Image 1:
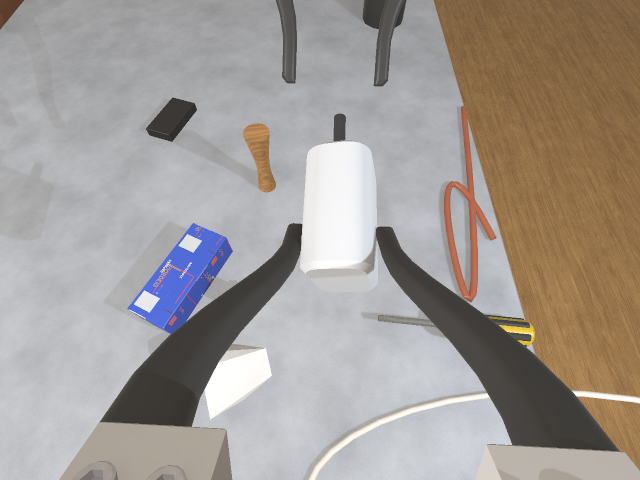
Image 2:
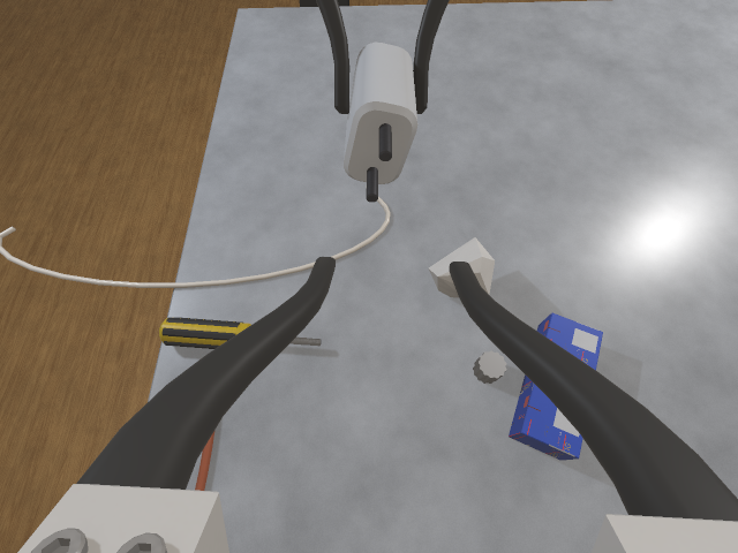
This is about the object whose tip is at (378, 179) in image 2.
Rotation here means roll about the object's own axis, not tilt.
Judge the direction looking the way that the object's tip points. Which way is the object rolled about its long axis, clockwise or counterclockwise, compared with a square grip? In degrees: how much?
13° counterclockwise
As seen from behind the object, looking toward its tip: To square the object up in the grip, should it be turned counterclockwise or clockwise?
Clockwise
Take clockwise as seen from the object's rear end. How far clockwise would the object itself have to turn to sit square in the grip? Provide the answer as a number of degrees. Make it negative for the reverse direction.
13
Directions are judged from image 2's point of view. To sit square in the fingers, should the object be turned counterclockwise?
Yes
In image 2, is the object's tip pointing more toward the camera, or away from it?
Toward
